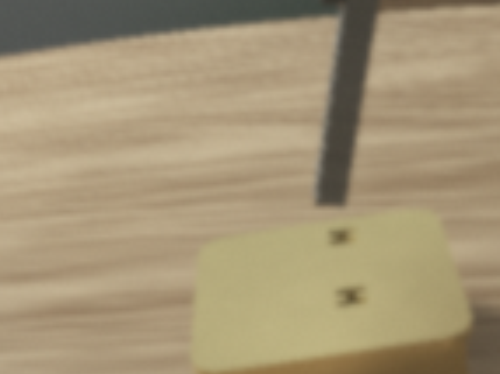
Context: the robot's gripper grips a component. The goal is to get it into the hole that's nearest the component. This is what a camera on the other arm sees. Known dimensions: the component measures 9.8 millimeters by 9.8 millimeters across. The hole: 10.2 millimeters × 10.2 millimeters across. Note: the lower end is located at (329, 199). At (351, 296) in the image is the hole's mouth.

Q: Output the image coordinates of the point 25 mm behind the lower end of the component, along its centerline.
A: (340, 127)
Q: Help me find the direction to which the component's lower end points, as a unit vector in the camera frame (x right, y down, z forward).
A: [-0.17, 0.81, 0.56]
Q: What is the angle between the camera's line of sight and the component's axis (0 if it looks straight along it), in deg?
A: 63.1°
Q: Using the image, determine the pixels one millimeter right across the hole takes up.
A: 3.0
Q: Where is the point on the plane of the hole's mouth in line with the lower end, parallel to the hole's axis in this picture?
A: (343, 297)
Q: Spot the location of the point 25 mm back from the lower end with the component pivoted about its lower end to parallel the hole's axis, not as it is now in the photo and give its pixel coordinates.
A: (319, 128)
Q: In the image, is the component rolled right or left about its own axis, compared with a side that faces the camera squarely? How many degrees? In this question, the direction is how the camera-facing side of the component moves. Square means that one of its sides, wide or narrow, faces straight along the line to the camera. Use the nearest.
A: Hard to tell from this view: somewhere between 5.0° left and 46.0° right. I'd look again from closer, or from another side.
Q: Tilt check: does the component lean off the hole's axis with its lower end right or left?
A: left
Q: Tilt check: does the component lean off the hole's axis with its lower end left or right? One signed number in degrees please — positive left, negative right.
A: 14.8
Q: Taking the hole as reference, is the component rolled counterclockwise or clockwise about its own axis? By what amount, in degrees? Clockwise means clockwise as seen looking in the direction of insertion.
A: Unclear from this view: somewhere between 38.0° clockwise and 13.0° counterclockwise. I'd look again from closer, or from another side.
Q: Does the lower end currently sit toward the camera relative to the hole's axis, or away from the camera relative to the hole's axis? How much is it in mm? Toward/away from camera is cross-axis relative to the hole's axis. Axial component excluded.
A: 0 mm
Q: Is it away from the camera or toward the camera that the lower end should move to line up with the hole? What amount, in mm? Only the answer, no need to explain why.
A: 0 mm
